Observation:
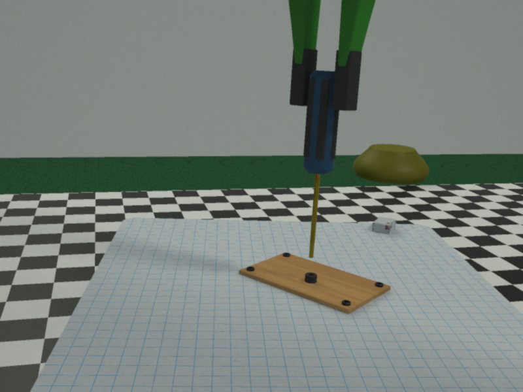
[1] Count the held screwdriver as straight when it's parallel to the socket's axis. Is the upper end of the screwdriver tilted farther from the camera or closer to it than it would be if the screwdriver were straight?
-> farther
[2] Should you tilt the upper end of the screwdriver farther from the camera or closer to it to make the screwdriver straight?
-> closer
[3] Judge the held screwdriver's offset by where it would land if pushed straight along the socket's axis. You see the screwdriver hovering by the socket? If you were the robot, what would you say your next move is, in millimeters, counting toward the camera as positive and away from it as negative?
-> +3.1 mm
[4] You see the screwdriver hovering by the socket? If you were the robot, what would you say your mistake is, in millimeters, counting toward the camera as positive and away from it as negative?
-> -3.1 mm
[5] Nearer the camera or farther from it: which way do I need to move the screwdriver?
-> Nearer the camera.
